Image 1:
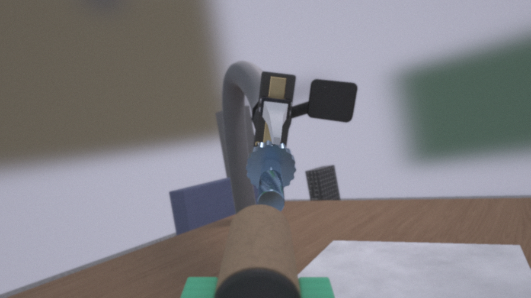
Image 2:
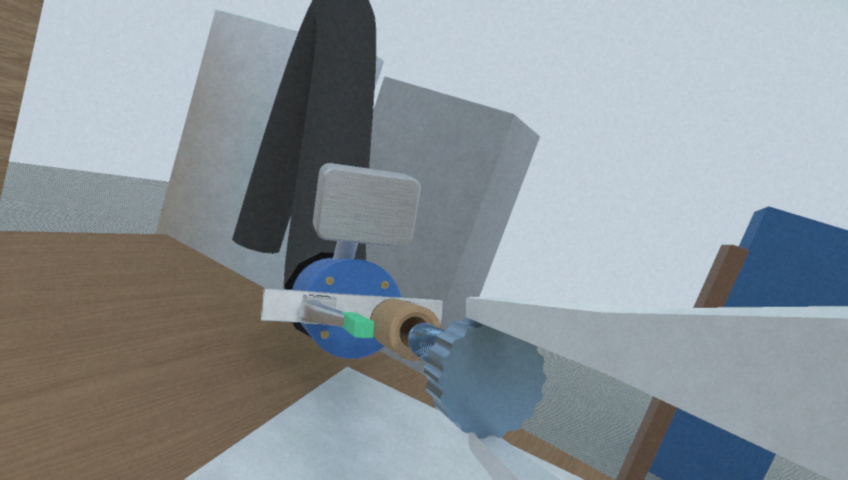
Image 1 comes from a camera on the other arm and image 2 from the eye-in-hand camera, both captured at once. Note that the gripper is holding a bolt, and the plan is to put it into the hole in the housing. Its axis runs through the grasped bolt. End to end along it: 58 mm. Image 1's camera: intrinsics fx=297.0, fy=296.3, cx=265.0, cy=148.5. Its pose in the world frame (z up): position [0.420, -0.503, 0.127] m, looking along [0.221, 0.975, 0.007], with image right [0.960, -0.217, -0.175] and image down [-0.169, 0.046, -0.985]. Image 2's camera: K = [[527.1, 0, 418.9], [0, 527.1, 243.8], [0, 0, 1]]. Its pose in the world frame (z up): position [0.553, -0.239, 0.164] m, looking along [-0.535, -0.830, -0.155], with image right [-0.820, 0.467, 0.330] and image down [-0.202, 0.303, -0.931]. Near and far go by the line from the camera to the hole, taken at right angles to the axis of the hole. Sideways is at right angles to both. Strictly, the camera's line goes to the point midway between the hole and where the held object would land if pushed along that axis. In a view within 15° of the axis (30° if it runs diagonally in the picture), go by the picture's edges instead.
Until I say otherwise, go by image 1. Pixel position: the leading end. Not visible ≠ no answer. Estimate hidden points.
(270, 203)

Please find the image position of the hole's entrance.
(259, 231)

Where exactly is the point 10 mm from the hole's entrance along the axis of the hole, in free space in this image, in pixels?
(260, 217)

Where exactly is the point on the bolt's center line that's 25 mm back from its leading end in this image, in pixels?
(270, 182)

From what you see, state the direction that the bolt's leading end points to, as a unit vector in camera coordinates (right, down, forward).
[-0.02, 0.25, -0.97]

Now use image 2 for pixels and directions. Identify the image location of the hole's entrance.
(416, 333)

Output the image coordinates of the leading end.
(423, 339)

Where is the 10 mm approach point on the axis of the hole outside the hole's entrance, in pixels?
(424, 336)

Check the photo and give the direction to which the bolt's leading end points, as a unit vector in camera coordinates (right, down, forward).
[-0.29, 0.00, 0.96]

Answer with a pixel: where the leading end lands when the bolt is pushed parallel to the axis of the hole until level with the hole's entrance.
(405, 330)

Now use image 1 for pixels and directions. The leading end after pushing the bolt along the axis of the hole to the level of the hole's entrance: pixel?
(272, 230)

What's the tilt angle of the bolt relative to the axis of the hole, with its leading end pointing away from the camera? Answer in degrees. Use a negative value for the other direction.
-1

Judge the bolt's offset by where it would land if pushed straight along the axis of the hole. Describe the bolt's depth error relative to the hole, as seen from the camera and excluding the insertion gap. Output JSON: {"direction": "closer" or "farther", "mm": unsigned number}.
{"direction": "closer", "mm": 0.7}

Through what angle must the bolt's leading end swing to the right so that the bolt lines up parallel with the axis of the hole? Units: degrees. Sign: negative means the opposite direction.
1

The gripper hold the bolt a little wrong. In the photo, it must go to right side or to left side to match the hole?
Left side

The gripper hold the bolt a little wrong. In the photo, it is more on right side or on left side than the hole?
Right side
